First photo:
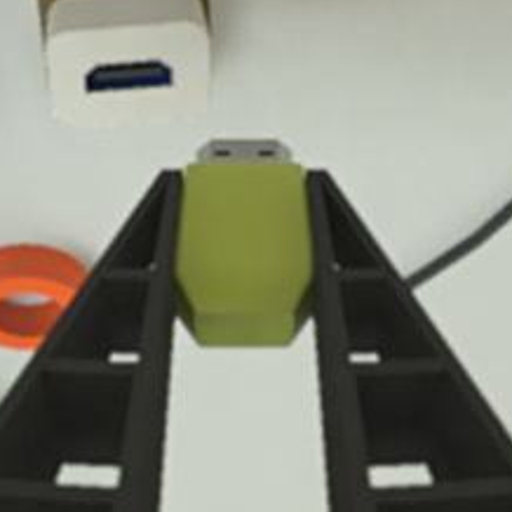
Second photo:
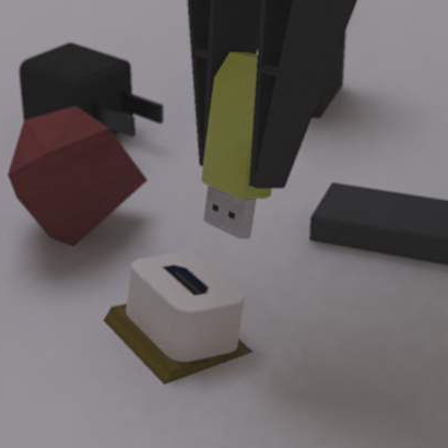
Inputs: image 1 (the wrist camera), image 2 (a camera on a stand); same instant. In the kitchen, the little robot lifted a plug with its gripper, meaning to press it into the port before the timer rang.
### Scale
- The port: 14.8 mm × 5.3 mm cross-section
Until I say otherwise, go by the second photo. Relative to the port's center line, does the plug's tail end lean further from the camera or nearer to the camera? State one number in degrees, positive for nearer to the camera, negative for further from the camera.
-11
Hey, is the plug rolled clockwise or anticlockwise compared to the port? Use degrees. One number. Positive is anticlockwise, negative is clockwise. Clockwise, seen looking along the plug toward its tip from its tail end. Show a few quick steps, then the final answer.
Across its tip, its midline runs from (220, 230) to (237, 229)
Matched to the port, that would run from (220, 230) to (237, 229)
So it's rolled about 0°
Answer: 0
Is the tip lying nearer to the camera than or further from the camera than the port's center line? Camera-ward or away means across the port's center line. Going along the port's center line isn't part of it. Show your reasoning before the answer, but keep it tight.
The second photo: tip at (229, 230), port at (187, 279)
The first photo: tip at (244, 152), port at (128, 75)
Let g be the gap along the axis, d the offset away from the second photo's camera, and s the offset to the right in the second photo
s ≈ 7.9 mm
In the second photo it looks 11.9 mm out along the axis: 0.88 g + 0.47 d - 0.01 s = 11.9
In the first photo it looks 16.0 mm across the axis (right is positive): -0.81 d + 0.59 s = 16.0
Solving: g = 21.1 mm, d = -14.0 mm
Answer: Nearer
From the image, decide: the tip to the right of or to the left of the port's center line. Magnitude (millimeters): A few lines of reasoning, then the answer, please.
Tip at (229, 230), port at (187, 279)
Gap along the axis ≈ 21.1 mm
Pushed straight in, it lands at (217, 312)
Its miss has a component of 34.2 px to the right
Scale that way ≈ 4.32 px/mm
Offset = 34.2 / 4.32 = 7.9 mm
Answer: 7.9 mm right
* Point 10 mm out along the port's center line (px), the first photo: (131, 109)
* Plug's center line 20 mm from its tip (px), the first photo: (244, 232)
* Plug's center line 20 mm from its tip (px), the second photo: (241, 140)
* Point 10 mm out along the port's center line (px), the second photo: (192, 242)
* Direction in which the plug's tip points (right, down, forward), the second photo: [-0.09, 0.96, 0.25]
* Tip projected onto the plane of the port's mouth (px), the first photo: (223, 77)
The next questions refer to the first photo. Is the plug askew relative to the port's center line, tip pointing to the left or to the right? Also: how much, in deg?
9° right
